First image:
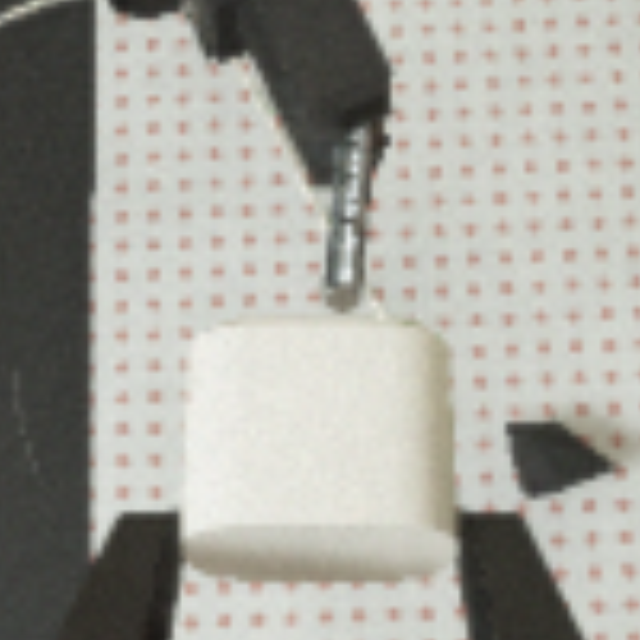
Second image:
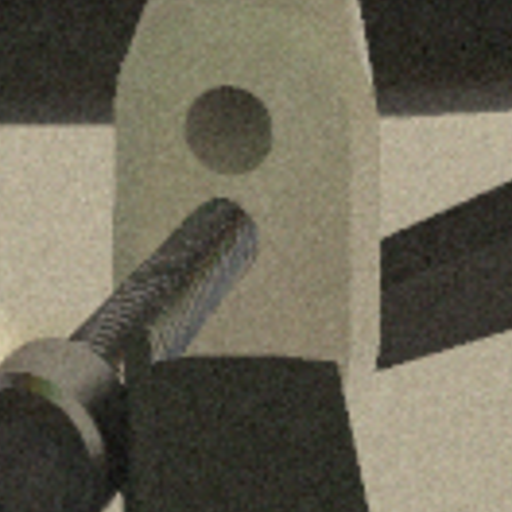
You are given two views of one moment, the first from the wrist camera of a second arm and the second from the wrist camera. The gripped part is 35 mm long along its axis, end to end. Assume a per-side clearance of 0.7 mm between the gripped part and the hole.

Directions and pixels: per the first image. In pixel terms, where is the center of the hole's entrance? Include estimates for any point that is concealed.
(379, 351)

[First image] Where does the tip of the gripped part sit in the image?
(341, 300)

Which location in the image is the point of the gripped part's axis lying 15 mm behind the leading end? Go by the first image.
(349, 213)

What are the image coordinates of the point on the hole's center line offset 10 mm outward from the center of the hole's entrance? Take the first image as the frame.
(378, 279)

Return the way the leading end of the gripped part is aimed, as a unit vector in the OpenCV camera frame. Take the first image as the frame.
[-0.07, 0.80, -0.59]

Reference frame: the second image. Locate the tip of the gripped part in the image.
(225, 234)

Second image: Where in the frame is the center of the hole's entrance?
(229, 130)

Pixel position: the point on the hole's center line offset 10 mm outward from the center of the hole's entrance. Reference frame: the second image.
(222, 181)

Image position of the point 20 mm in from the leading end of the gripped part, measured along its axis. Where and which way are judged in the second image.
(130, 343)

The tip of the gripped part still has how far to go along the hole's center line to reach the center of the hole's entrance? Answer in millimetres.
7.0 mm

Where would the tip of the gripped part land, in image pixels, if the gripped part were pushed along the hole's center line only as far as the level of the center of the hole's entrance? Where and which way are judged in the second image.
(229, 195)

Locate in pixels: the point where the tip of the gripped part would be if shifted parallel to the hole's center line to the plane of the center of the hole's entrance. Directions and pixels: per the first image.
(342, 350)

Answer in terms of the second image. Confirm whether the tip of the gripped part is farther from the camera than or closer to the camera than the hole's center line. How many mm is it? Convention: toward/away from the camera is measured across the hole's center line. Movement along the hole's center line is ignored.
4.5 mm farther

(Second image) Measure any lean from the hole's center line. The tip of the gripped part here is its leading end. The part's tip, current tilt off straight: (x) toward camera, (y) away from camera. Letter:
y

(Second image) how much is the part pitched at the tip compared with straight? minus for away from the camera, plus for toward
-3°

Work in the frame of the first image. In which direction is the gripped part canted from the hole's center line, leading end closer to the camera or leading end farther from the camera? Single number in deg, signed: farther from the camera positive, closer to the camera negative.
-12
